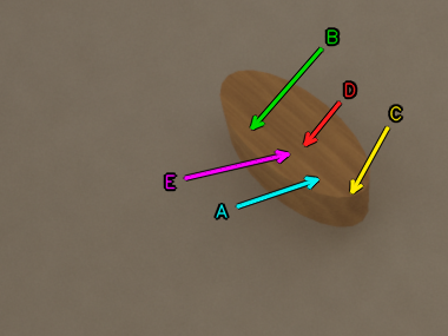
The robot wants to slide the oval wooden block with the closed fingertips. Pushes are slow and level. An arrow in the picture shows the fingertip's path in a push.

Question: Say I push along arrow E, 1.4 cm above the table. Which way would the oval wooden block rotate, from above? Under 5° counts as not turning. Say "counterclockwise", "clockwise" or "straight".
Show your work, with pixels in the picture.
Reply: The push goes from (186, 178) to (287, 154).
In the picture, it goes mostly right.
The center of mass is at (294, 147). Projected to the push's height, it's at (295, 151).
The push's line passes through the center of mass.
Pushing right, through the center of mass, slides it with almost no turn.
Answer: straight
